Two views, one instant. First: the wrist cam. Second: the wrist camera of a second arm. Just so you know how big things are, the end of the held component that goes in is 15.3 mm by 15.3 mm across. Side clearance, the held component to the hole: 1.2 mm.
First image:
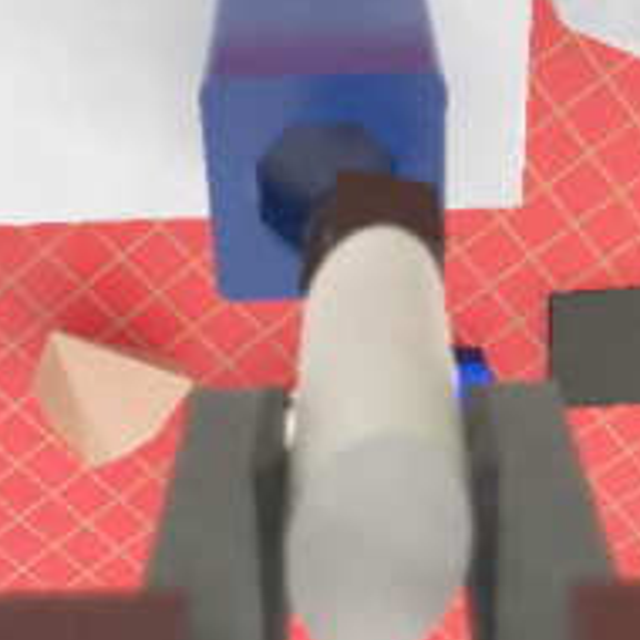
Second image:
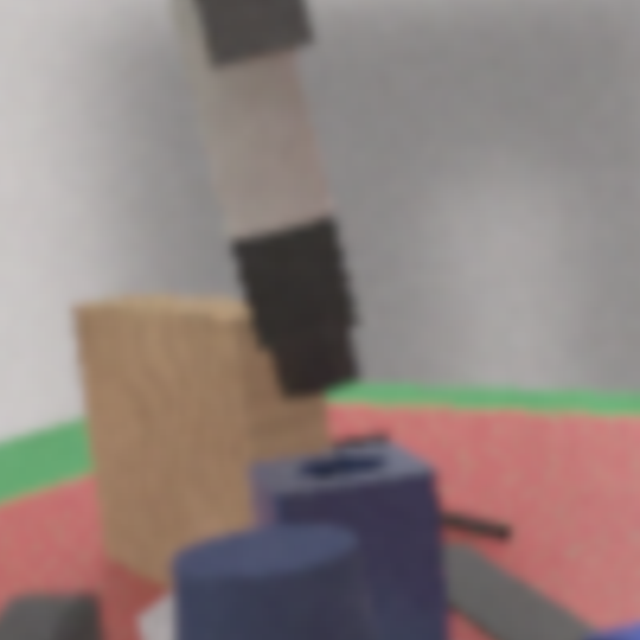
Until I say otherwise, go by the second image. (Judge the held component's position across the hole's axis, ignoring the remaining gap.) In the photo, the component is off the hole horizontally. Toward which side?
The left side
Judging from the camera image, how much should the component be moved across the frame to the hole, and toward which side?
1.6 mm toward the right
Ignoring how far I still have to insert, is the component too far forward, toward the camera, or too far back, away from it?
It's too far back.
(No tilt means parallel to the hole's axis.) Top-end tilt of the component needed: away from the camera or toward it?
The top end needs tilting 3° away from the camera.
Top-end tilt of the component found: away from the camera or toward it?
The top end is tilted 3° toward the camera.
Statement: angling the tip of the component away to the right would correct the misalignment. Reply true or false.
false
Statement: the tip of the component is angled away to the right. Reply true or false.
true
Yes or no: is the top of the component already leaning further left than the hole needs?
yes
